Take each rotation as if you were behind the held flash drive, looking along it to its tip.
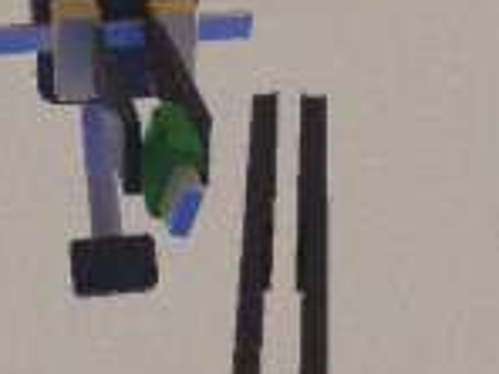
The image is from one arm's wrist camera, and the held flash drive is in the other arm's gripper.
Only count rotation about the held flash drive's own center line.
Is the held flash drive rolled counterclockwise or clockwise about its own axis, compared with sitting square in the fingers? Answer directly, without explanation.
Counterclockwise

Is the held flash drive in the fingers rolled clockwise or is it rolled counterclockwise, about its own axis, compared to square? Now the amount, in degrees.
19° counterclockwise
